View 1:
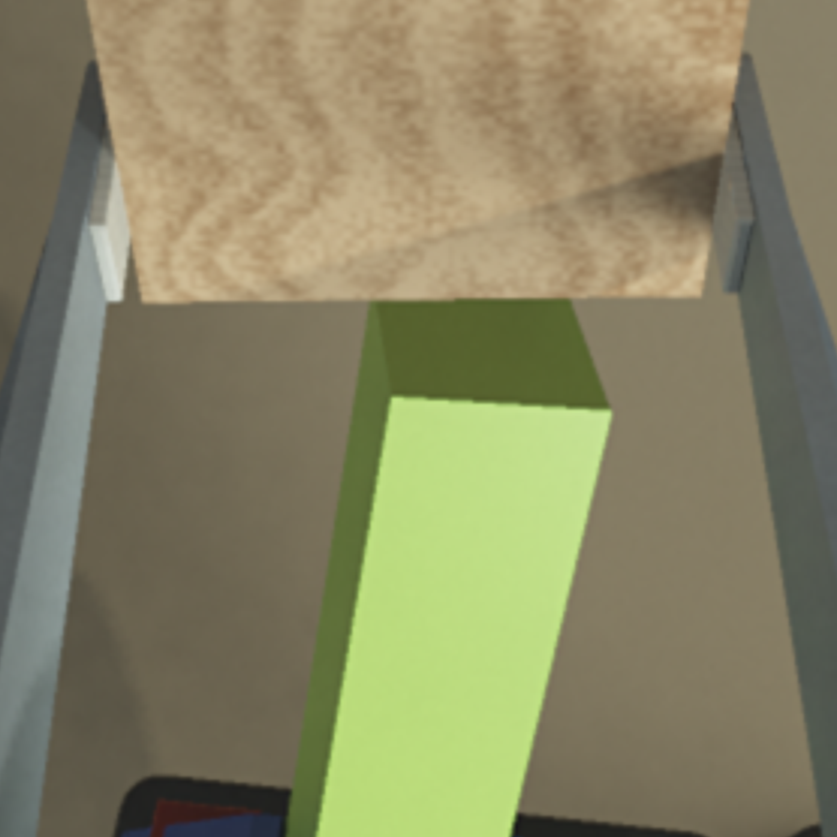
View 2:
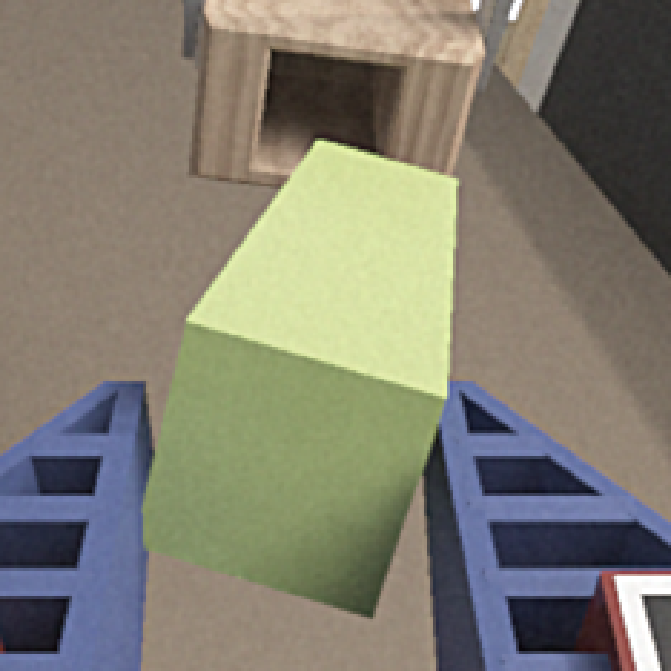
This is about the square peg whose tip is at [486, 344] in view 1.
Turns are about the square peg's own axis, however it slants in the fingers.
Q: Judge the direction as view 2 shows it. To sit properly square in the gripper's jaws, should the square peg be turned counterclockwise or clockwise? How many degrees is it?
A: counterclockwise, 14°
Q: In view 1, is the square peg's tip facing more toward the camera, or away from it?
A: toward
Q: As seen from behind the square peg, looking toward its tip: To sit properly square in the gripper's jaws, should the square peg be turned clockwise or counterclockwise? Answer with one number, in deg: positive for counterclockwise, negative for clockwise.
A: 14
